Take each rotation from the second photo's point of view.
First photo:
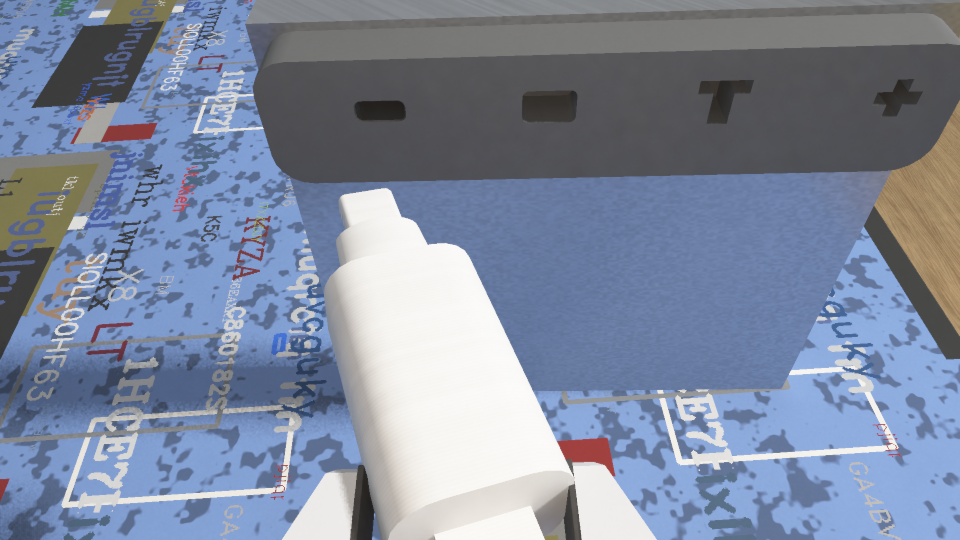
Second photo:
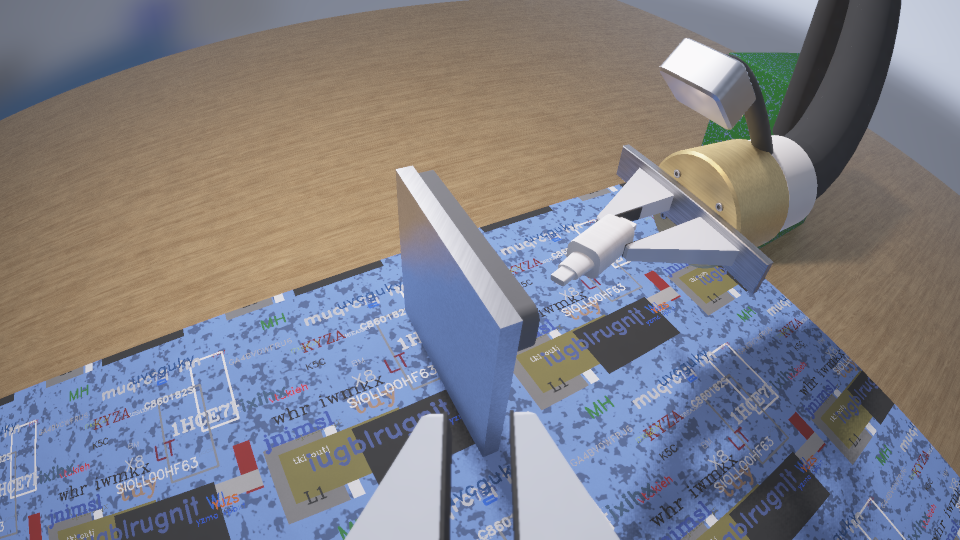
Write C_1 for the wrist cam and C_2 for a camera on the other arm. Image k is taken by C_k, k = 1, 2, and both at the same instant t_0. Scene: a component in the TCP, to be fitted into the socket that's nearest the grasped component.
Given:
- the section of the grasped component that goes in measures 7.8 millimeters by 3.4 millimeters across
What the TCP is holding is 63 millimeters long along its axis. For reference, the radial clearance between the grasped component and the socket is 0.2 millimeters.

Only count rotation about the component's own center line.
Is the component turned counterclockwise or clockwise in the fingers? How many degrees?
6 degrees counterclockwise
